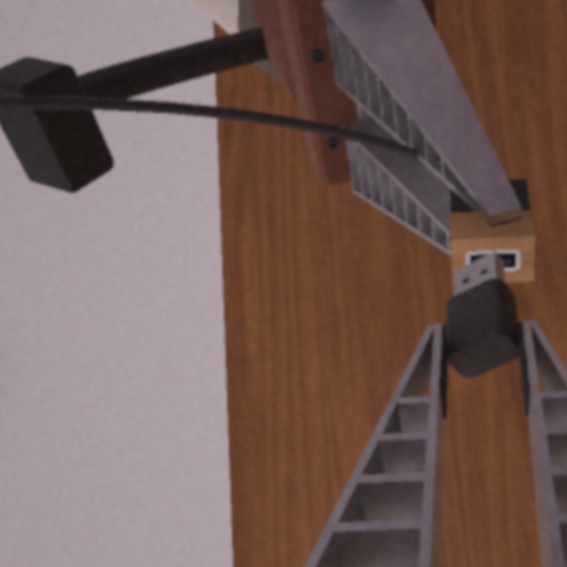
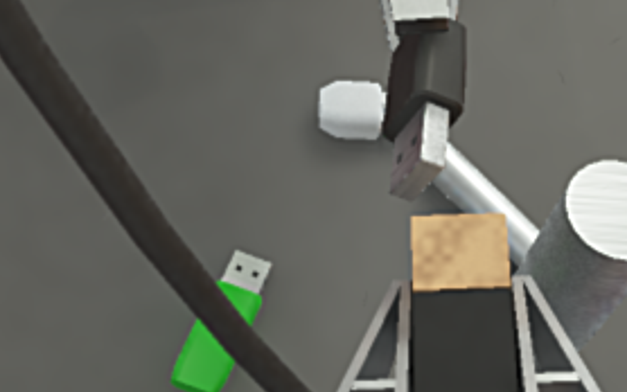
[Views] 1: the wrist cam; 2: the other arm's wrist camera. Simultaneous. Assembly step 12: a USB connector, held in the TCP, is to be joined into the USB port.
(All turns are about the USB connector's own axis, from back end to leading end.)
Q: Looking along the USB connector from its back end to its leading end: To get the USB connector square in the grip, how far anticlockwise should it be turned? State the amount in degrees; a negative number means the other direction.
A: -30.5
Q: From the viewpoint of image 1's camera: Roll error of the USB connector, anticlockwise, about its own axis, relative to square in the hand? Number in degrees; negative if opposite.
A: 30.5
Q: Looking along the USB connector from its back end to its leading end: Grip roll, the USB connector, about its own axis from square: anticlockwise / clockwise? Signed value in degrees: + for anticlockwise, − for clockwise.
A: 30.5
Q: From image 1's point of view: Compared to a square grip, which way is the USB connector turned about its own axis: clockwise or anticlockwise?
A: anticlockwise
